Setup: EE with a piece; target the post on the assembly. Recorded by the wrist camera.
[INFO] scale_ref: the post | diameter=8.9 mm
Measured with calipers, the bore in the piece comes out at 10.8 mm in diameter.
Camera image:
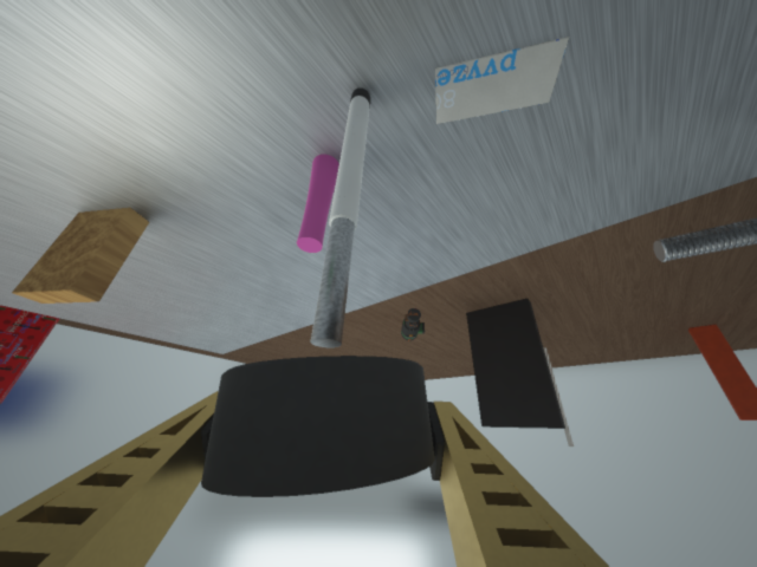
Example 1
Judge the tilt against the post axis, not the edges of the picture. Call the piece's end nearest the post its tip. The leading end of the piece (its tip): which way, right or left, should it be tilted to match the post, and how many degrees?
Right, 6°
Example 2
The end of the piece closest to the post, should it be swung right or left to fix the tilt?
It should be swung right.
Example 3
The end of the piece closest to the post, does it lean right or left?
It leans left.
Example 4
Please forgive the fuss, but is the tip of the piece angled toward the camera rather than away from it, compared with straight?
Yes
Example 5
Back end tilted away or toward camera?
away
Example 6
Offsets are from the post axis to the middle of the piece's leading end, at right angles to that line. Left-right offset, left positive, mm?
-1.9 mm
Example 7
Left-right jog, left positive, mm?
1.9 mm
